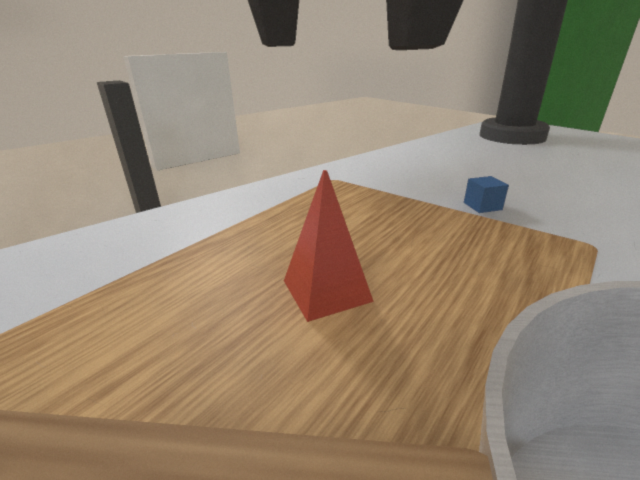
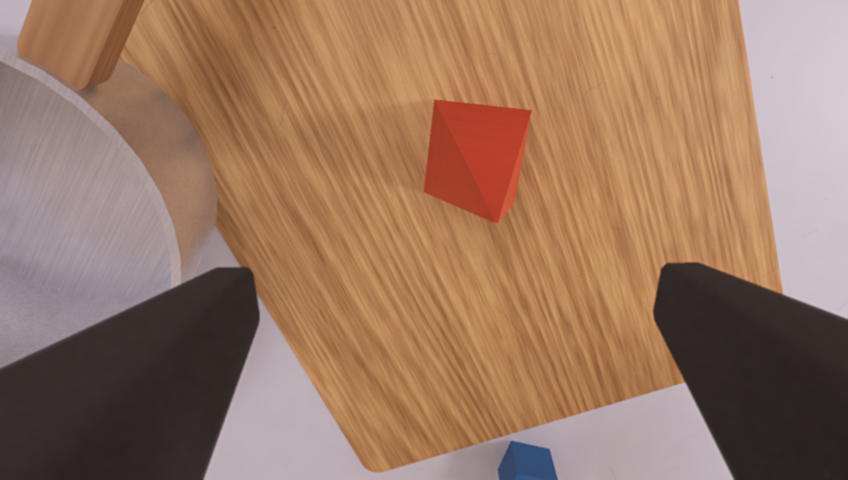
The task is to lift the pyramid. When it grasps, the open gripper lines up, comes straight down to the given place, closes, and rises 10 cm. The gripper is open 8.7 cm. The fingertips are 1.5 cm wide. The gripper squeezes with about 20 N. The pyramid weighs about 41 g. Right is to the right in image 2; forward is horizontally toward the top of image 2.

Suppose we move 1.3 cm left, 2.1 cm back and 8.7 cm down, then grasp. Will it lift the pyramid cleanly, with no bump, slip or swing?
No.

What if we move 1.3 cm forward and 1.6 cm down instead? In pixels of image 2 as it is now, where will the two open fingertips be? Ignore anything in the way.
[268, 210] and [641, 206]

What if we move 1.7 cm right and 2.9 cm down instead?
[349, 238] and [677, 234]
